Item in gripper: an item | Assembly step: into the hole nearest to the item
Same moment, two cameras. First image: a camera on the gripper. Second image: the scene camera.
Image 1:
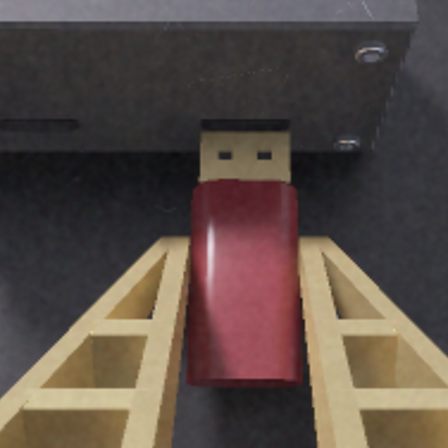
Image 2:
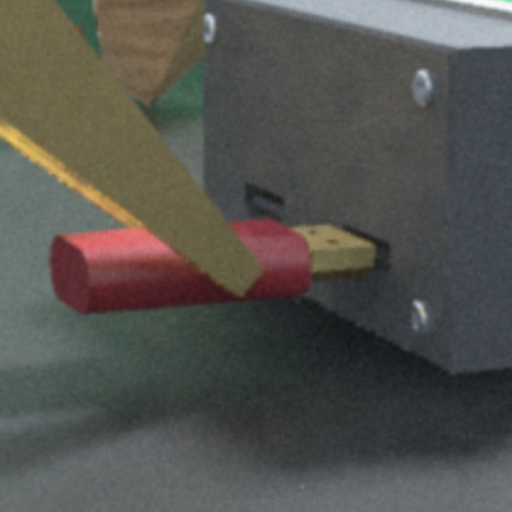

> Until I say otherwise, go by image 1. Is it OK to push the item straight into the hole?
Yes. It's lined up and straight, so slide it straight in.
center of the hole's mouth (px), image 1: (245, 126)
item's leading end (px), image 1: (245, 137)
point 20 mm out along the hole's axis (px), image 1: (245, 244)
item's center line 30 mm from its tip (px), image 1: (244, 325)
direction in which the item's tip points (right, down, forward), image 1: [0.00, -0.88, 0.47]
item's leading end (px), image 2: (352, 252)
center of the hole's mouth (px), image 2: (366, 251)
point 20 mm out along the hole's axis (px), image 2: (221, 263)
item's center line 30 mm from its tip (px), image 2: (130, 269)
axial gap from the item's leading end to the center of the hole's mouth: 1.9 mm
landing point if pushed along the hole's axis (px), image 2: (366, 251)
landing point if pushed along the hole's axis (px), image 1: (245, 126)
